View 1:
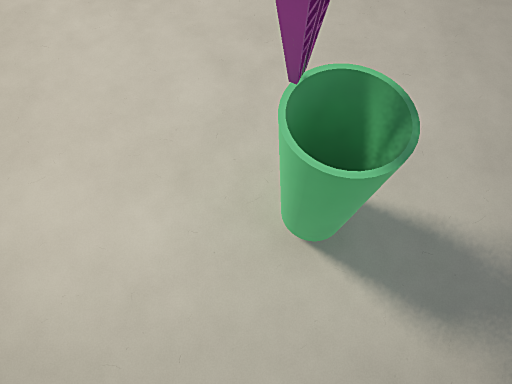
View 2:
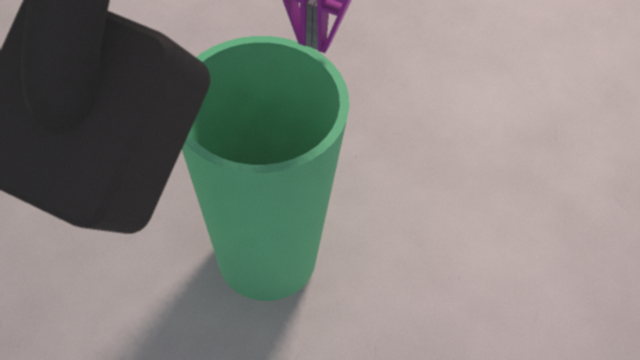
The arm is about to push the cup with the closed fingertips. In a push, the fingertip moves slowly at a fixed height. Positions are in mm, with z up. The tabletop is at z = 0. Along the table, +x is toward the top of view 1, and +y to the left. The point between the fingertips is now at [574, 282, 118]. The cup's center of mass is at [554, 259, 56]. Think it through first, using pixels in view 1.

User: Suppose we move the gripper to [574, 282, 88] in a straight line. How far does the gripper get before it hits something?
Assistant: Path of the gripper's tip: [297, 75] to [291, 115]
Height above the table: 118 mm to 88 mm
After 6 mm, a finger hits the cup at [301, 81].
Answer: About 6 mm
